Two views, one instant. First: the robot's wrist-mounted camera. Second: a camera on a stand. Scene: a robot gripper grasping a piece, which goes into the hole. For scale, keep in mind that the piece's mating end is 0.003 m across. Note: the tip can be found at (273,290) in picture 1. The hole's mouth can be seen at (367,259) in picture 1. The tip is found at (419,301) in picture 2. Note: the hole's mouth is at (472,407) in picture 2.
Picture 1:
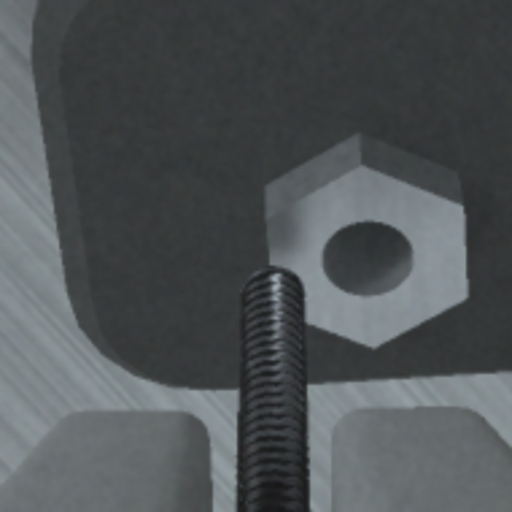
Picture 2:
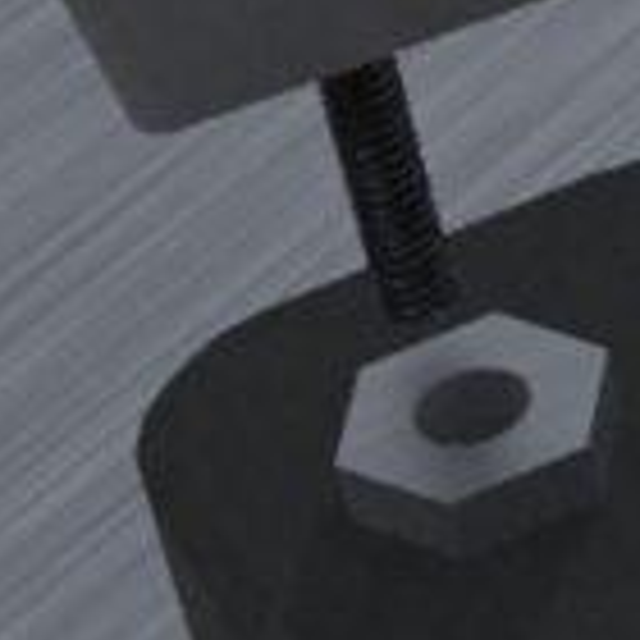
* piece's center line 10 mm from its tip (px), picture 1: (273,446)
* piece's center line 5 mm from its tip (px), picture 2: (389,191)
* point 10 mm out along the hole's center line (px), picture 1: (378,409)
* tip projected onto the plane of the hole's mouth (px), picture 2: (431,342)
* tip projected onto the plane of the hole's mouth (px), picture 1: (272,263)

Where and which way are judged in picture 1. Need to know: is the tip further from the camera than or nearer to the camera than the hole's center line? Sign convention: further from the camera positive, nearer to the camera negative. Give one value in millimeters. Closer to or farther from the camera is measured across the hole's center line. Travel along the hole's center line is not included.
0
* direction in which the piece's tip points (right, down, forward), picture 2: [0.14, 0.83, 0.54]
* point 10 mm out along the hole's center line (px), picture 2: (411,185)

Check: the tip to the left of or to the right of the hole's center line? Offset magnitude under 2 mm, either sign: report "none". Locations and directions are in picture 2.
none

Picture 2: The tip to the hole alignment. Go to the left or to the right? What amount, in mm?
1 mm right
